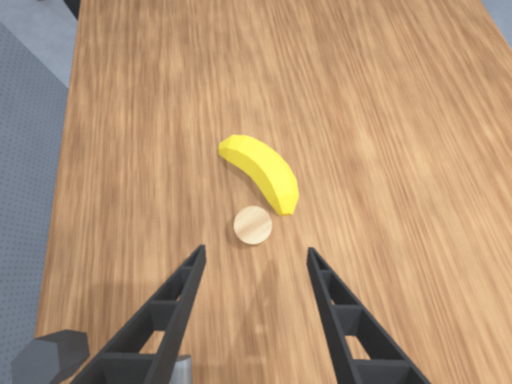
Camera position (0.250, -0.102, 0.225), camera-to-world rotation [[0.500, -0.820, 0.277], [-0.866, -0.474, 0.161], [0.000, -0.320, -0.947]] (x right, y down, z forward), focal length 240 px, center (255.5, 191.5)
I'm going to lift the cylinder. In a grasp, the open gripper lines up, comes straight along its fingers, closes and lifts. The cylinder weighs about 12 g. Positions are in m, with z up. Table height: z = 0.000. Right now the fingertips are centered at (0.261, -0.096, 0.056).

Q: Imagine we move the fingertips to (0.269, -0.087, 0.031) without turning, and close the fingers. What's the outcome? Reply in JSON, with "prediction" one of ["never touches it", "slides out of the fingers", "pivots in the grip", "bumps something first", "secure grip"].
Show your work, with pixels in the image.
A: Open fingertips: (207, 240) and (294, 242)
Their height above the table: 0.031 m
Way in: clear.
Between the pads: nothing. They close 0.003 m short of it.
Answer: {"prediction": "never touches it"}

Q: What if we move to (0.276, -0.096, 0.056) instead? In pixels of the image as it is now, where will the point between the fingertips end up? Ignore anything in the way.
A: (267, 234)

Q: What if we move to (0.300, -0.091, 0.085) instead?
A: (281, 190)

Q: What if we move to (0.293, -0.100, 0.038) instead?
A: (280, 221)

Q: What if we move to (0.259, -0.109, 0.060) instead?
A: (272, 265)
